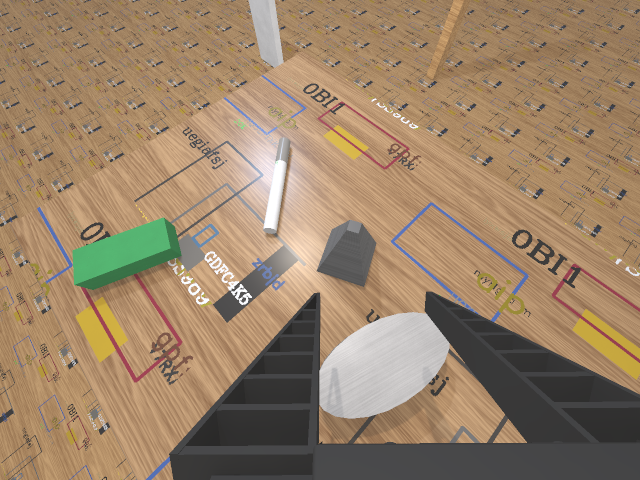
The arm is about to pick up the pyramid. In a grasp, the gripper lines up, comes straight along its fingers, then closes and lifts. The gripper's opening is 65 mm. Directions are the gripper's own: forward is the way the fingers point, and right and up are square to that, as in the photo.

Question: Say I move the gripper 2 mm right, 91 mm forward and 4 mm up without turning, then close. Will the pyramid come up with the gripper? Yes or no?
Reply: No

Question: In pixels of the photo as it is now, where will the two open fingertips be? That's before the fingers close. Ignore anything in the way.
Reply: (322, 257) and (390, 256)

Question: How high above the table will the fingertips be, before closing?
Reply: 49 mm

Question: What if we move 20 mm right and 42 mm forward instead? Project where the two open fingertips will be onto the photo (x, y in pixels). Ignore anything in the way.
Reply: (346, 278) and (429, 277)

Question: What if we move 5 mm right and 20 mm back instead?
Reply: (329, 318) and (449, 317)

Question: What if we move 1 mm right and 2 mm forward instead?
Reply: (322, 300) and (425, 299)
